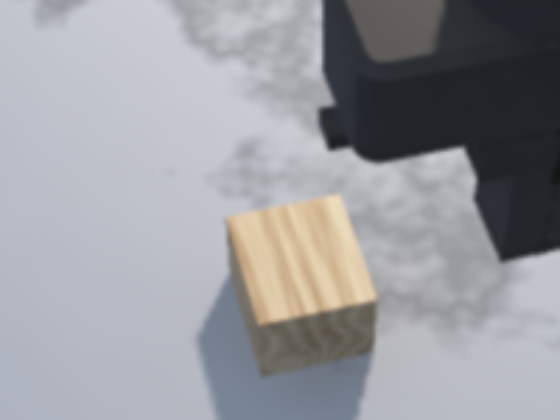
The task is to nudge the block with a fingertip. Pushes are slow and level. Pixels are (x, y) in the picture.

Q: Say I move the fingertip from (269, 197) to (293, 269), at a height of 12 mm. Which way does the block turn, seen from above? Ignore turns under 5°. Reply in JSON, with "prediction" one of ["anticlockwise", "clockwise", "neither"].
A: {"prediction": "neither"}
